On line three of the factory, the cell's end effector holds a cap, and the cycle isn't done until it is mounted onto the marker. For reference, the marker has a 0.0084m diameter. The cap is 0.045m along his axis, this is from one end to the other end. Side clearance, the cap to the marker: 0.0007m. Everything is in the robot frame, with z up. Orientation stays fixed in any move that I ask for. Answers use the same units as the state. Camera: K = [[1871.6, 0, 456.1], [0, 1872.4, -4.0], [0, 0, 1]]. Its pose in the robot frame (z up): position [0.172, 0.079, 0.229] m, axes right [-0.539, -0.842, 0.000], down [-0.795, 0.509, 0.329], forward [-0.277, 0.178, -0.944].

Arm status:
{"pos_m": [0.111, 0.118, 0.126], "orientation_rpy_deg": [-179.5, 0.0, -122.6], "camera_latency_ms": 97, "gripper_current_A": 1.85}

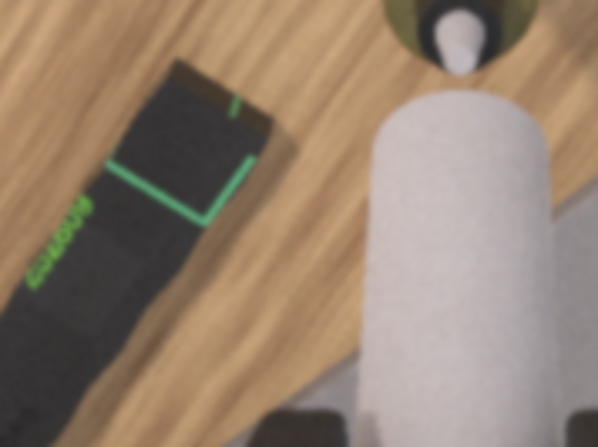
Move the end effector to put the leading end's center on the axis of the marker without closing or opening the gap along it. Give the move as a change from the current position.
[0.002, -0.001, 0.000]

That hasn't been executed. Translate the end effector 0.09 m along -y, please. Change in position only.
[0.000, -0.090, 0.000]
